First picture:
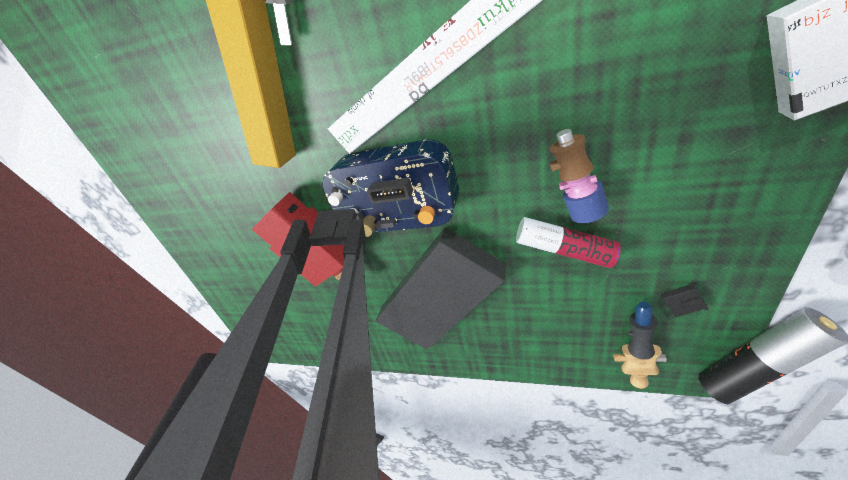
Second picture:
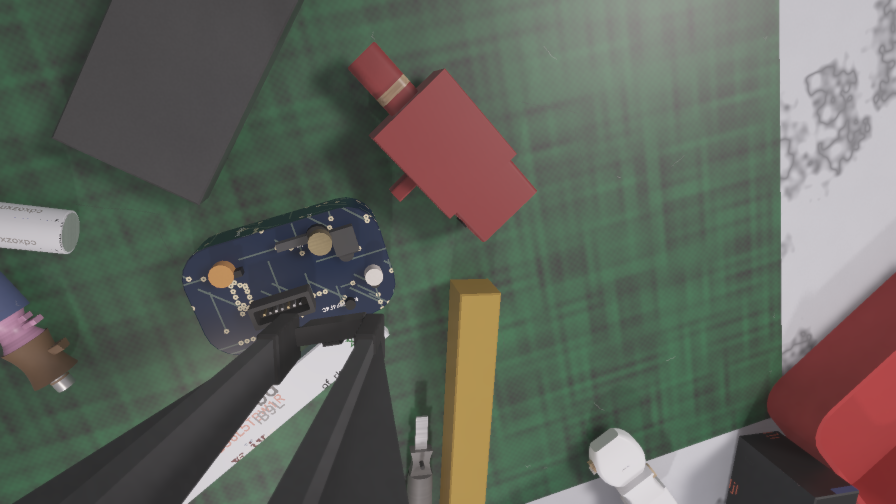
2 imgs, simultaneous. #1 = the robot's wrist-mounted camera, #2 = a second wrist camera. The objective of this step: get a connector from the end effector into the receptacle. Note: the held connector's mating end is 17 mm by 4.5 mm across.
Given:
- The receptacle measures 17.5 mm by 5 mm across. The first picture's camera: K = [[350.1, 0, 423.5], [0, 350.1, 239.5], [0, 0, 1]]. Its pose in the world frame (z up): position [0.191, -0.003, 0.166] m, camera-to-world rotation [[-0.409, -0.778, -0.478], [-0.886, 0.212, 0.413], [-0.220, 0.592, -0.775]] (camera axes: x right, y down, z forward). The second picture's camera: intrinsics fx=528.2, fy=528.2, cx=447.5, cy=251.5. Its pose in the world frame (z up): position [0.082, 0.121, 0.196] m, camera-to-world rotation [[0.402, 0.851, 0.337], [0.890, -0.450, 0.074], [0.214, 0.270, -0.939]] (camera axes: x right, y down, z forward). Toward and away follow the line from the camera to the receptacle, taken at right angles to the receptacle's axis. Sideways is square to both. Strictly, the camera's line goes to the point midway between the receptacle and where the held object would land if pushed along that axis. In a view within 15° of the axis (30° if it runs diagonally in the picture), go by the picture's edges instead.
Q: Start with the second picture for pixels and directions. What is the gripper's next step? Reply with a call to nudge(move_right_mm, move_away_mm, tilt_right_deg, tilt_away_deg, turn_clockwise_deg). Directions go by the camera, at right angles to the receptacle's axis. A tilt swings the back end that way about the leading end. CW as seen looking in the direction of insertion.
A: nudge(-17.7, 4.3, 11, 13, -9)
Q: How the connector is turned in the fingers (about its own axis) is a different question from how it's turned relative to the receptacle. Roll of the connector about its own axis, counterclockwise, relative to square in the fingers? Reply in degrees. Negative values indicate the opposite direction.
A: 8
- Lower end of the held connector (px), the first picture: (337, 213)
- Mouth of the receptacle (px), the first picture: (387, 194)
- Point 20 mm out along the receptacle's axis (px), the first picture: (374, 217)
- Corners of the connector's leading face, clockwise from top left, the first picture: (318, 210), (354, 208), (357, 215), (321, 217)
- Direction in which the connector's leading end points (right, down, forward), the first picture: [0.05, -0.78, 0.62]
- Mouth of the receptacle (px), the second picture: (282, 311)
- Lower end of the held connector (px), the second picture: (339, 322)
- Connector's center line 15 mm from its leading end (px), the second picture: (330, 331)
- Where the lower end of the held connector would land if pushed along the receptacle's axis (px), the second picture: (338, 301)
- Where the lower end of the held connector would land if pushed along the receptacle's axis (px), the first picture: (352, 193)
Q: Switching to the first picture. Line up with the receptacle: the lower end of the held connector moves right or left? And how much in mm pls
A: Right, 14.0 mm
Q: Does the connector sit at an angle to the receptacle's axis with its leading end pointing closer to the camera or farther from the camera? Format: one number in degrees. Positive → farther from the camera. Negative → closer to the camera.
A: -7
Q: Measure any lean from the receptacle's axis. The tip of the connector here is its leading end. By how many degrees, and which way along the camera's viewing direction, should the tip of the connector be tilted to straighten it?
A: 7° away from the camera
